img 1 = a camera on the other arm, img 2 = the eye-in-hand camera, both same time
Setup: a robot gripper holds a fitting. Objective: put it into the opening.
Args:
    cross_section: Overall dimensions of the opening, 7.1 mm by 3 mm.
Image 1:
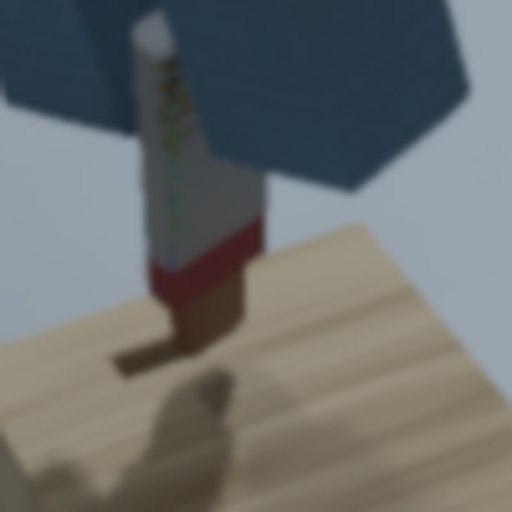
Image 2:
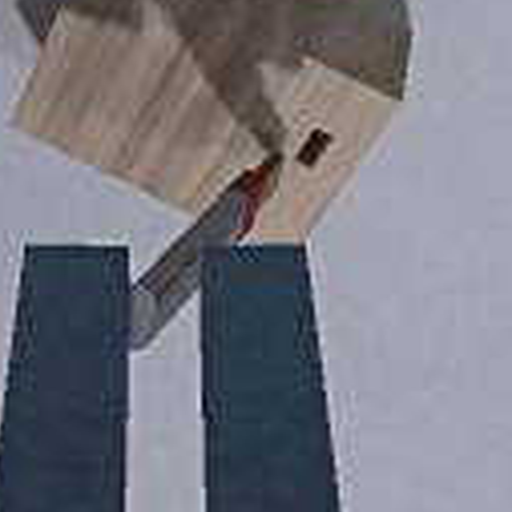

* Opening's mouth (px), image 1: x=155, y=354
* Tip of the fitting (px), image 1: x=208, y=339
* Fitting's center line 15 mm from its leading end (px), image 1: x=207, y=238
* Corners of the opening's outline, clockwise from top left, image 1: x=109, y=357, x=187, y=330, x=201, y=350, x=123, y=378
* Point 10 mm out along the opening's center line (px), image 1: x=143, y=264
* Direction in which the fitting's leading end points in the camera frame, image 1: [-0.13, 0.50, 0.85]
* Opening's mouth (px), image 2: x=312, y=148
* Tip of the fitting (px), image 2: x=278, y=166
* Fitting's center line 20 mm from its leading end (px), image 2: x=219, y=230
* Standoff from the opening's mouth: 0.30 cm
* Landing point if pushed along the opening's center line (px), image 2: x=281, y=153
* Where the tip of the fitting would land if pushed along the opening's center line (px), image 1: x=211, y=365
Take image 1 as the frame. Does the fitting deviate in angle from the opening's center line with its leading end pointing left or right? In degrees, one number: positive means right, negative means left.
-3
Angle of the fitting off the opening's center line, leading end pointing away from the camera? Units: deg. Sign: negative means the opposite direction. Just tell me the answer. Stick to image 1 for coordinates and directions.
17
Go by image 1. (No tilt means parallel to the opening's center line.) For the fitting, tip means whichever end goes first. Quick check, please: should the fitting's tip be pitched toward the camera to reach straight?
Yes
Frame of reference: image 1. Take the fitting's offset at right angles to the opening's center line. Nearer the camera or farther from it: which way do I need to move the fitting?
Farther from it.
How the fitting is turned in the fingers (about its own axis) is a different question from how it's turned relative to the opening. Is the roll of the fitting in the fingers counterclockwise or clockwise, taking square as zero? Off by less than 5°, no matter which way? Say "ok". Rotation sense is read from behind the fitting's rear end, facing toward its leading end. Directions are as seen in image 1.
Clockwise
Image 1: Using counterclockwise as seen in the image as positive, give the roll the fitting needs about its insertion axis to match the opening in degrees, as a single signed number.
-14
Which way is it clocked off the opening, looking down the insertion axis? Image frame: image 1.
Counterclockwise
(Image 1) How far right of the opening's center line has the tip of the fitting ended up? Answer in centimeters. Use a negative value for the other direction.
0.45
